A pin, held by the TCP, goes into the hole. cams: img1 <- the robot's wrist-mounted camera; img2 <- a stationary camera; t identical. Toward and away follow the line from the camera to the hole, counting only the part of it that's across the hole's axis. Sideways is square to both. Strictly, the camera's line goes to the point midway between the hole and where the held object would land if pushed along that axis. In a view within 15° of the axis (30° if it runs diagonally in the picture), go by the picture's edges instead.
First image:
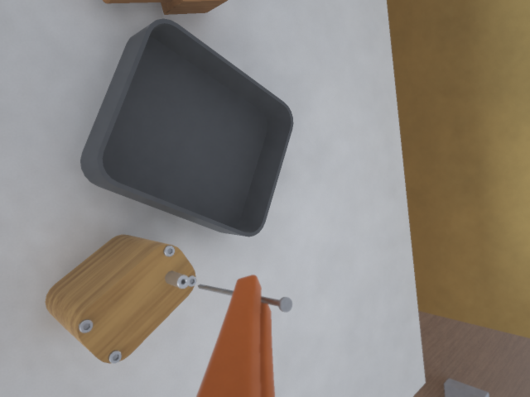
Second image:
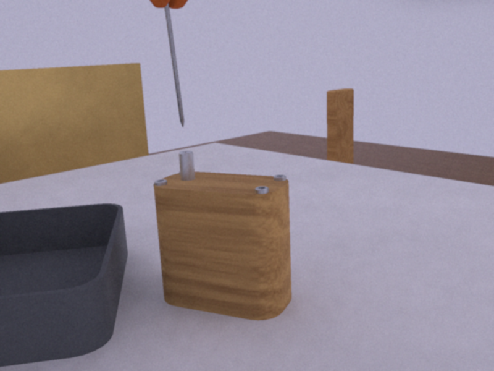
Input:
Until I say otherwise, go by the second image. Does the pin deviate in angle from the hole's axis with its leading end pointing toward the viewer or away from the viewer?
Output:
away

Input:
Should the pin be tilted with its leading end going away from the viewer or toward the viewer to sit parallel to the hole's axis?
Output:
toward

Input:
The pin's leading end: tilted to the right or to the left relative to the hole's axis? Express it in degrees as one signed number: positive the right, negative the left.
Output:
3

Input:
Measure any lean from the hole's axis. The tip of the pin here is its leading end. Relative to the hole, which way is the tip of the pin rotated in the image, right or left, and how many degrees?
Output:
Right, 3 degrees

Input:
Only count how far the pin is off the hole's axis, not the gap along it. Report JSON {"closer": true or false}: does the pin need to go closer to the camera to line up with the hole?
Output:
{"closer": true}

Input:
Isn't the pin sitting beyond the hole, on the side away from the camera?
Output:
Yes
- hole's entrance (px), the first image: x=183, y=282
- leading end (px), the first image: x=197, y=285
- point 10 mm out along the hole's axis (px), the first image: x=194, y=285
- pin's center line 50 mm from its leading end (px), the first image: x=247, y=296
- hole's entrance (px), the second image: x=185, y=151
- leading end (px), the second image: x=183, y=127
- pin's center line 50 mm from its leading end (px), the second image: x=167, y=13
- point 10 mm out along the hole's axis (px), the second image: x=184, y=130
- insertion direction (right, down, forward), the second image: [0.04, 0.97, 0.25]
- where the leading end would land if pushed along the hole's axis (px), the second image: x=184, y=151
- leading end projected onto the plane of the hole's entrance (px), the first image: x=185, y=281
